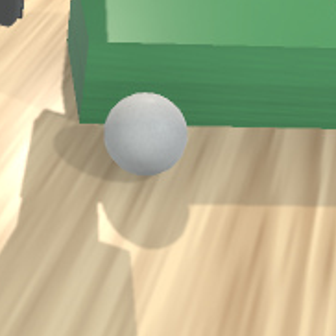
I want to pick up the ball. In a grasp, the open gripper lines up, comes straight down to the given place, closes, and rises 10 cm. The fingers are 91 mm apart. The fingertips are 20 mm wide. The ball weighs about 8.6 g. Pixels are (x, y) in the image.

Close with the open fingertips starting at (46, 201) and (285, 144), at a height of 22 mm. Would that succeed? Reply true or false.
false
